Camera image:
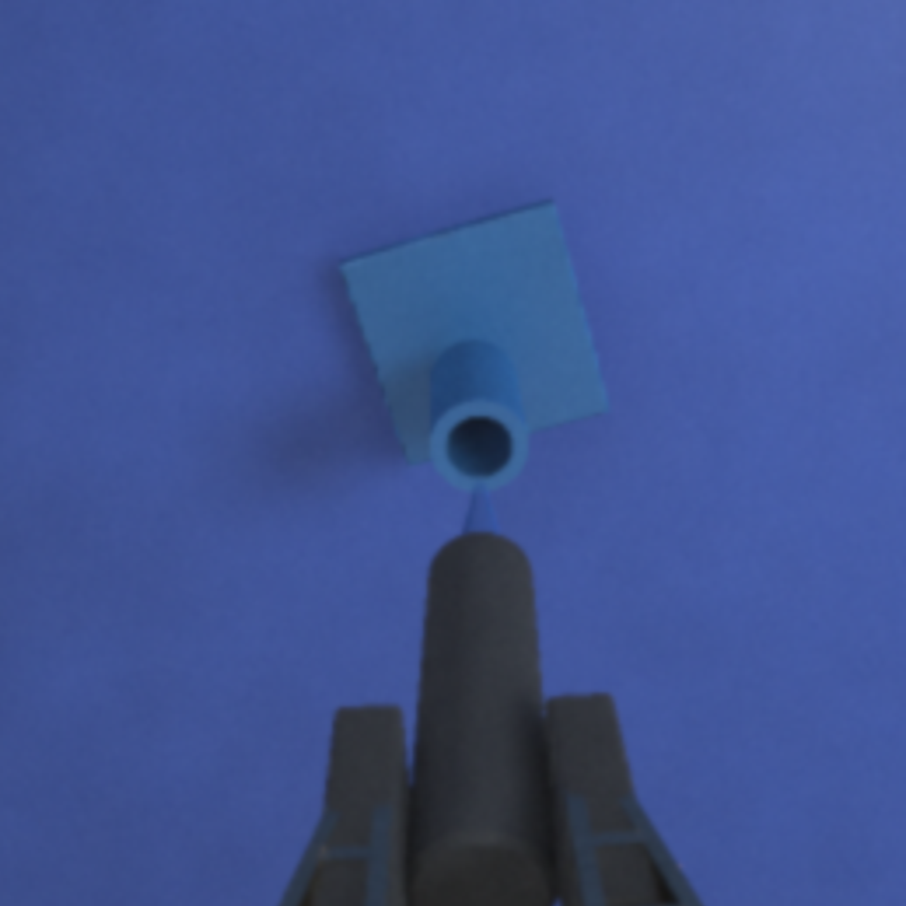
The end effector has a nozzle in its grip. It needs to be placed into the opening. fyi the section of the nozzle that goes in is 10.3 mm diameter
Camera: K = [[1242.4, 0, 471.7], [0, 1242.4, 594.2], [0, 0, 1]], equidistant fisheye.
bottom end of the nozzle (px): [480, 486]
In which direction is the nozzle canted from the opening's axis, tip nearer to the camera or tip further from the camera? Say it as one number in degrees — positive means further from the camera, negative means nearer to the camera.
+3
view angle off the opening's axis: 23°
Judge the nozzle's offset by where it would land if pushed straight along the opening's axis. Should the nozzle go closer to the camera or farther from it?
Farther
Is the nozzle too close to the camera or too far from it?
Too close
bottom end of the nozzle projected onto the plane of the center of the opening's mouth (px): [475, 428]
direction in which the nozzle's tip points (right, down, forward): [0.01, -0.46, 0.89]
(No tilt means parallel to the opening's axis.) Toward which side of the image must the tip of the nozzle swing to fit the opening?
Left
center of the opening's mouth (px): [479, 447]
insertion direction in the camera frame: [-0.03, -0.50, 0.87]
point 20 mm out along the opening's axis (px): [482, 485]
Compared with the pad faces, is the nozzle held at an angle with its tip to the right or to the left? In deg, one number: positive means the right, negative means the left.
+2
